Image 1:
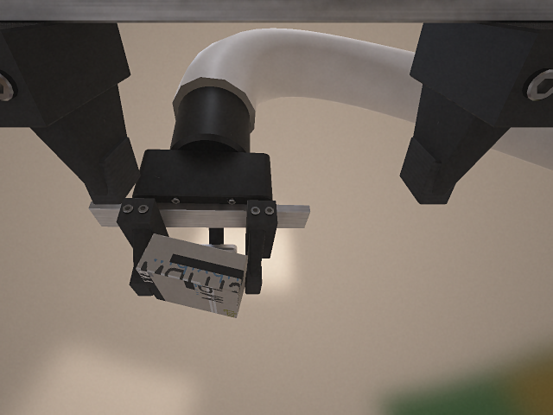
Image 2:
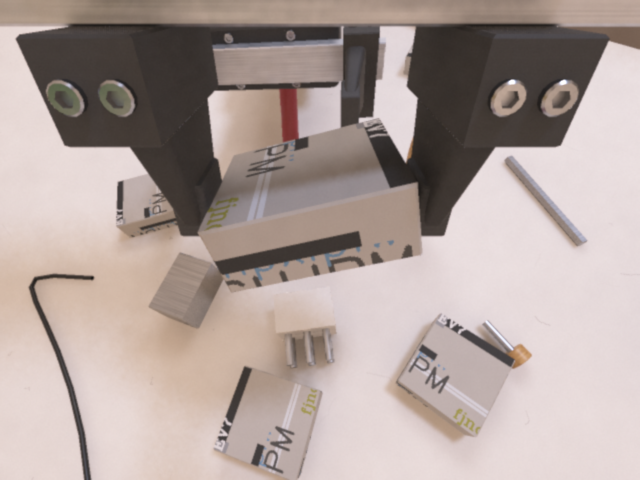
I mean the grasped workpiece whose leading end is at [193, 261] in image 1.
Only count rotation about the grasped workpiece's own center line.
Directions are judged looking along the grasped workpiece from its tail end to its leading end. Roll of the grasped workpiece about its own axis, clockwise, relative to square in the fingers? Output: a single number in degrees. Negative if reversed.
-14
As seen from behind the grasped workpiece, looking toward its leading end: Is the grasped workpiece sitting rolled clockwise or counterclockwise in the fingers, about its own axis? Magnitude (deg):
Counterclockwise, 14°
